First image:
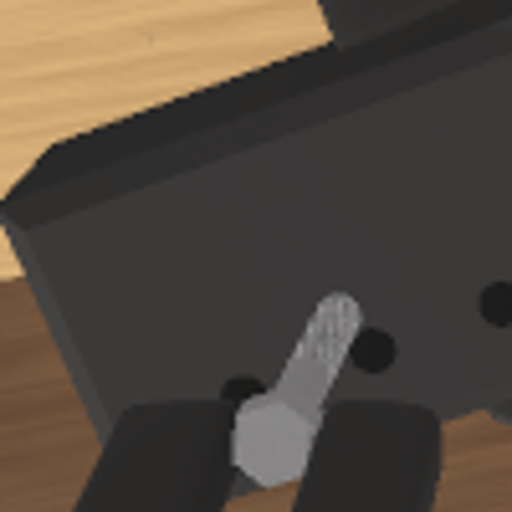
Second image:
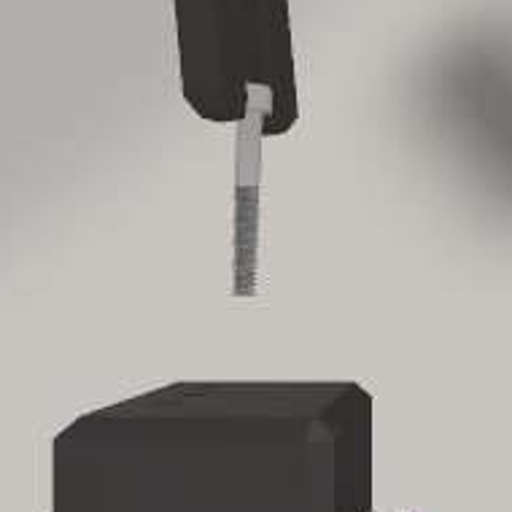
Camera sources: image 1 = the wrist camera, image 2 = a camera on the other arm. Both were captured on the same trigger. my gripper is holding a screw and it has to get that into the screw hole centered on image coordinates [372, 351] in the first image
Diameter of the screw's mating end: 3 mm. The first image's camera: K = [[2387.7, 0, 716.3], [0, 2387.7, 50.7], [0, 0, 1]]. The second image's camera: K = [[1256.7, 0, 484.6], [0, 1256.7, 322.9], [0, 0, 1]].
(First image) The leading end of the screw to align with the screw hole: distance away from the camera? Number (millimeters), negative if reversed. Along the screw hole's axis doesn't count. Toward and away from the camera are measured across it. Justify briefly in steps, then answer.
The first image: tip at (339, 314), screw hole at (372, 351)
The second image: tip at (244, 296), screw hole at (189, 395)
Let g be the gap along the axis, d the offset away from the first image's camera, and s the offset to the right in the first image
s ≈ -2.9 mm
In the first image it looks -1.7 mm out along the axis: 0.35 g + 0.94 d + 0.02 s = -1.7
In the second image it looks 10.9 mm out along the axis: 1.0 g + 0.07 d - 0.06 s = 10.9
Solving: g = 11.1 mm, d = -5.9 mm
=> 5.9
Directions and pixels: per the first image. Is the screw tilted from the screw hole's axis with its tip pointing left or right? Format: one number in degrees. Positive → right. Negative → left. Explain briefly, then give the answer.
Tip at (339, 314)
20 mm back along its center line: (284, 424)
If it were straight, that would be at (300, 426)
The difference has a component of 16.1 px left
At about 17.29 px/mm, that's 16.1 / 17.29 = 0.9 mm
Its rear end leans asin(0.9 / 20) = 3° that way, so its tip points right
=> 3
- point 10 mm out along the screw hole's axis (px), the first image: (357, 401)
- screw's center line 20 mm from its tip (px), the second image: (249, 117)
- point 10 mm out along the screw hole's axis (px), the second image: (188, 306)
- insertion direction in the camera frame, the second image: [-0.01, 1.00, 0.04]
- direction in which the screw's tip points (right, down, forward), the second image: [-0.03, 1.00, -0.01]
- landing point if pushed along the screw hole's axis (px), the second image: (244, 396)
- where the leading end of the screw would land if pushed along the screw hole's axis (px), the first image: (357, 263)
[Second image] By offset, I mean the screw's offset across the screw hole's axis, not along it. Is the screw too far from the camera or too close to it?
Too close to the camera, by 2.7 mm.
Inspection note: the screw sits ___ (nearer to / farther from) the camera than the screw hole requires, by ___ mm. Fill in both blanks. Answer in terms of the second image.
Nearer to, 2.7 mm
